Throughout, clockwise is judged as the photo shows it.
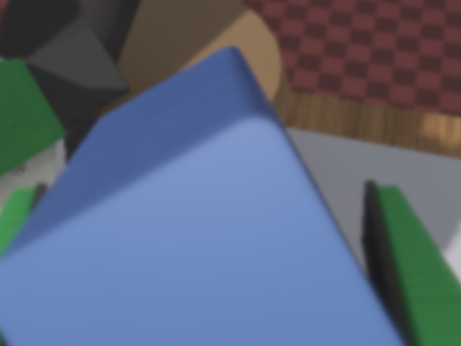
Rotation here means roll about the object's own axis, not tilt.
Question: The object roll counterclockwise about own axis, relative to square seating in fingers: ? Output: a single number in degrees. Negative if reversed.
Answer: 29
